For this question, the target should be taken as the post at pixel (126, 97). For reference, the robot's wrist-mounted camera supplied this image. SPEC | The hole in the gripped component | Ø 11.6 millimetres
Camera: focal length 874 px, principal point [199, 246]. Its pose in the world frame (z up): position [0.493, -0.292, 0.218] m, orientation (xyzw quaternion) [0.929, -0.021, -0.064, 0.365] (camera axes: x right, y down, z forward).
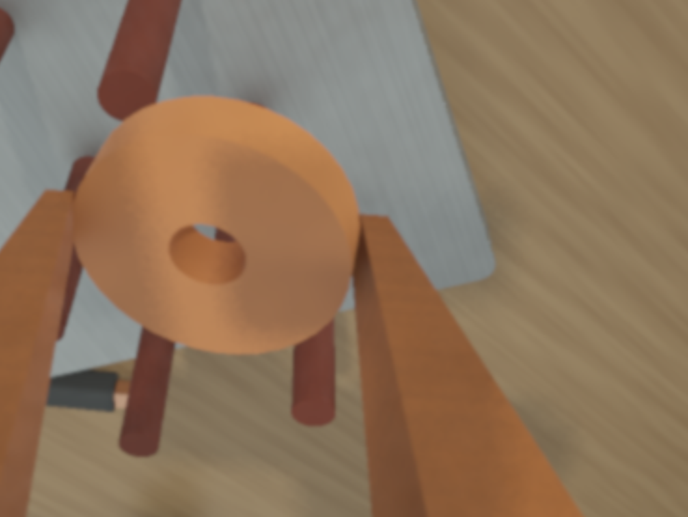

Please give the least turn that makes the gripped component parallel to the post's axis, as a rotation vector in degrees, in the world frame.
[2, 8, 0]

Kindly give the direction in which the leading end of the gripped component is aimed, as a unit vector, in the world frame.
[0.14, -0.03, -0.99]

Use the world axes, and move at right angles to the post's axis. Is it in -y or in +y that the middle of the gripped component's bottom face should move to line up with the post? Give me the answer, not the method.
+y

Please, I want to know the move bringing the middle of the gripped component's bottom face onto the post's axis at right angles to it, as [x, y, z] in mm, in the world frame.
[-17.9, 5.9, 0.0]

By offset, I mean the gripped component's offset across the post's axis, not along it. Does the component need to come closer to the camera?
Yes.

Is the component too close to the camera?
No.

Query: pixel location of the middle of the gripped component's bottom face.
[222, 213]

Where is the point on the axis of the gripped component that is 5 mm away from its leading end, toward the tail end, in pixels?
[214, 234]

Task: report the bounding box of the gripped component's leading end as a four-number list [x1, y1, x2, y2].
[94, 96, 359, 310]

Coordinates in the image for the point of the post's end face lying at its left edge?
[96, 90]

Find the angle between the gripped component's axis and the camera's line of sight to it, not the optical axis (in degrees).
41

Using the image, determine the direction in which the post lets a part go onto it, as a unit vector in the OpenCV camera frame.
[0.10, -0.68, 0.73]

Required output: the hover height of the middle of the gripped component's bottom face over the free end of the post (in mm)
23.2

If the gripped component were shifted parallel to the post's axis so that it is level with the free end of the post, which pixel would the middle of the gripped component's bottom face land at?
[233, 125]

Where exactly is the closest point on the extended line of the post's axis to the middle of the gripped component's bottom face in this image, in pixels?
[101, 183]

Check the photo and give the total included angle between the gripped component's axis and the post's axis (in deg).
9
